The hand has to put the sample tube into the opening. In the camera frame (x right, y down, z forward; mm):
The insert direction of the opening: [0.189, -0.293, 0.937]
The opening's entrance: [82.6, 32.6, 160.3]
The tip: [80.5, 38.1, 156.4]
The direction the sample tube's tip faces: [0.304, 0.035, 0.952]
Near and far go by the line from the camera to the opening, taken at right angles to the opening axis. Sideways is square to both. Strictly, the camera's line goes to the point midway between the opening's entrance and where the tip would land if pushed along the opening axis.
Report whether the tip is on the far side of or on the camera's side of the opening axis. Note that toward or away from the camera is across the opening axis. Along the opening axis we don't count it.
Far side
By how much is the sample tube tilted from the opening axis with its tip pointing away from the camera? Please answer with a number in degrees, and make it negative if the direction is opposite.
20
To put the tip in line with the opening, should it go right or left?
Right
